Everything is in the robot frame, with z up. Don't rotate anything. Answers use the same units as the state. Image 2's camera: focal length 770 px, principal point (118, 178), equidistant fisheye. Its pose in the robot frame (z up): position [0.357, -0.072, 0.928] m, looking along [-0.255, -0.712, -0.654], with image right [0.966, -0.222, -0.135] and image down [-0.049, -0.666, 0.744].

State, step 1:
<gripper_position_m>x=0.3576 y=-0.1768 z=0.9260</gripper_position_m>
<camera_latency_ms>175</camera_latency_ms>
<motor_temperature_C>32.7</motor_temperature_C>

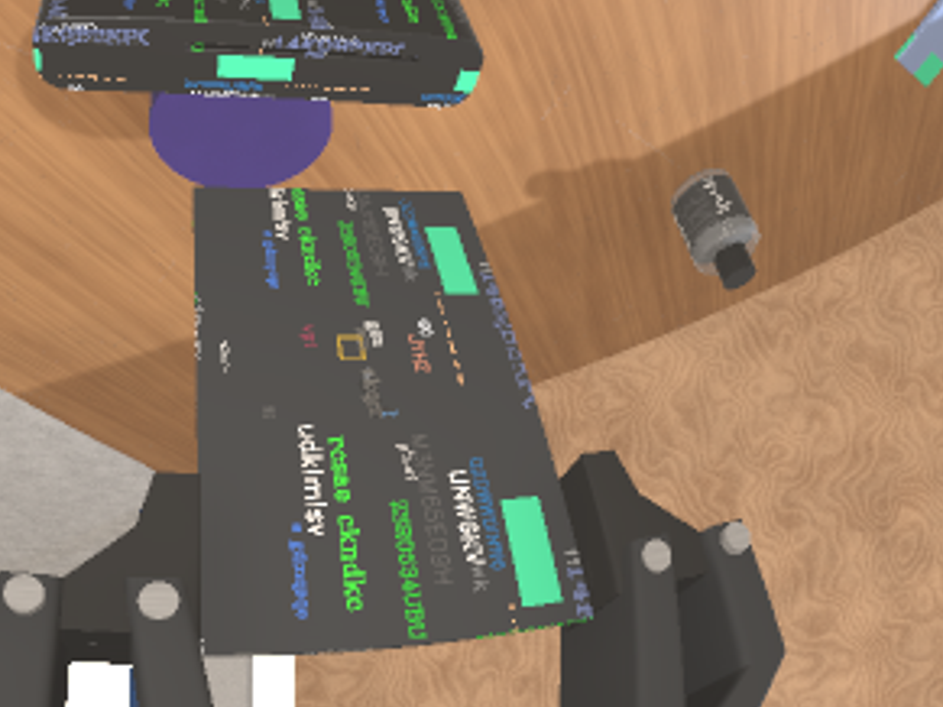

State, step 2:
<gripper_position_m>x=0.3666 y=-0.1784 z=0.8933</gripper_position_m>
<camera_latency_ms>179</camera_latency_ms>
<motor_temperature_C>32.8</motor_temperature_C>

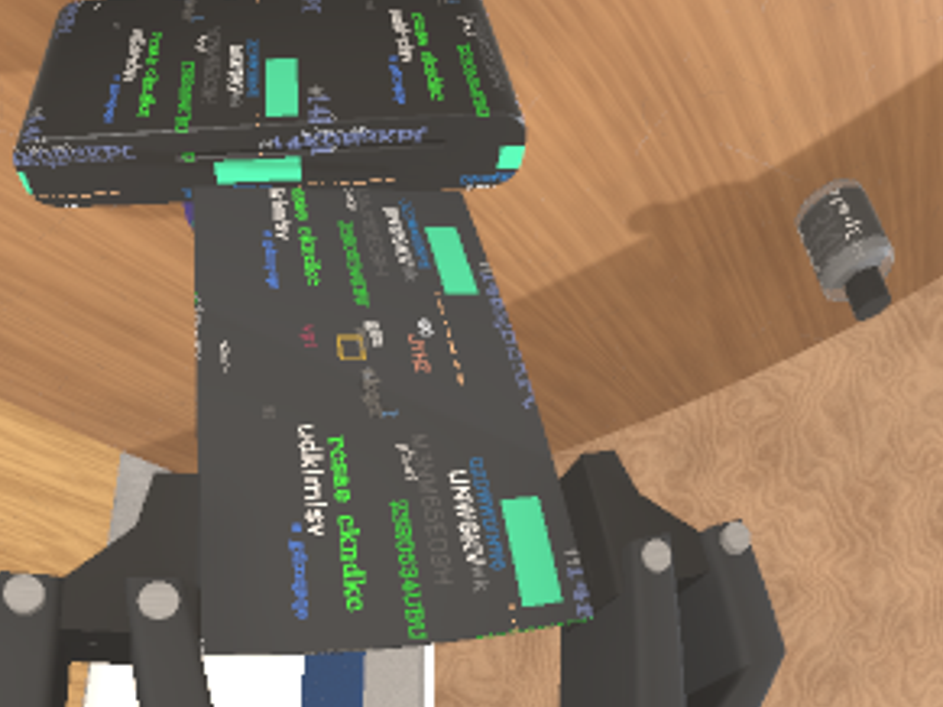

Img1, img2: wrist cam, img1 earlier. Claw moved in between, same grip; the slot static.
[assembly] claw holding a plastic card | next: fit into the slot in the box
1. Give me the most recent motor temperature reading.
32.8 C

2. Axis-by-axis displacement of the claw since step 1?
x=0.0090 y=-0.0016 z=-0.0327
